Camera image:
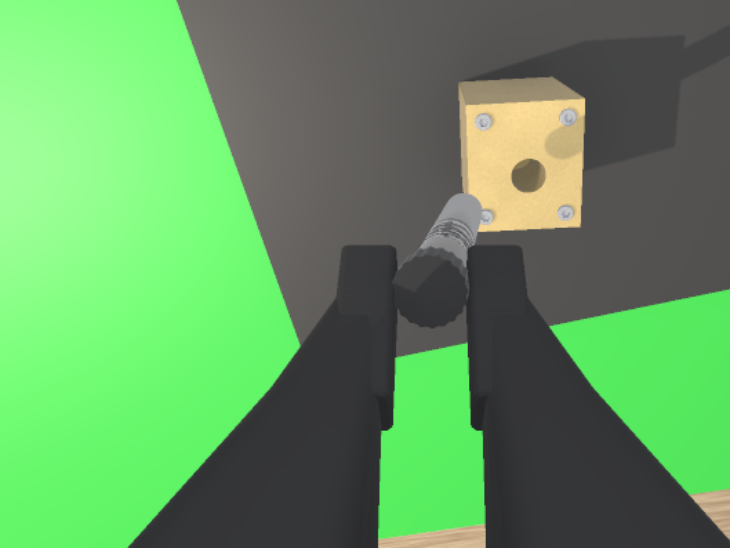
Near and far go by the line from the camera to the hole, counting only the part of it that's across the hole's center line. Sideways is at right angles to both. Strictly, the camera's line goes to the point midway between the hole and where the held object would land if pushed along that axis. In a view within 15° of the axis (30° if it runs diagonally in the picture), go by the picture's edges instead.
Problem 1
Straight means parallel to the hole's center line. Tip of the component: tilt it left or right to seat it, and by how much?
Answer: Left by 4°
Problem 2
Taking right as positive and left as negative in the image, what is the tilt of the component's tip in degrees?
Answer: 4°
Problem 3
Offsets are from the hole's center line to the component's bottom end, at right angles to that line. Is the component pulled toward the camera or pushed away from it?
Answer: pulled
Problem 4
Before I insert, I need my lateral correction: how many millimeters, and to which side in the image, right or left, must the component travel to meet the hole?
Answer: 22 mm, right
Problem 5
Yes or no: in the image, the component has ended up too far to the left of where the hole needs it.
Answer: Yes
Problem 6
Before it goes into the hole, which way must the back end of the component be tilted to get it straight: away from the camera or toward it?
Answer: The back end must be tilted 9° away from the camera.
